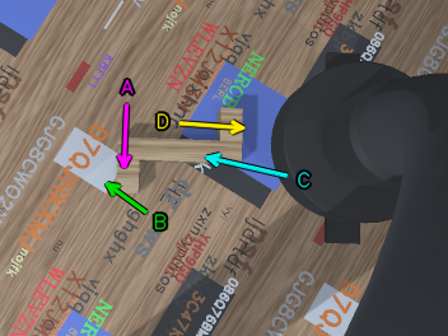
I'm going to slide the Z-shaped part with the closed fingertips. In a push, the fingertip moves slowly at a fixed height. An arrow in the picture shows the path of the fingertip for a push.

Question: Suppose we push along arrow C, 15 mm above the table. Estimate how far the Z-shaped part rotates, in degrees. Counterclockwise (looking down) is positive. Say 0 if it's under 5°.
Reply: 0

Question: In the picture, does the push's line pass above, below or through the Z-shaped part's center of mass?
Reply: Through it

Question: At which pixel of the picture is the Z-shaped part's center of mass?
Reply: [179, 151]

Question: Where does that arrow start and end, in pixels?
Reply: From [285, 175] to [208, 157]
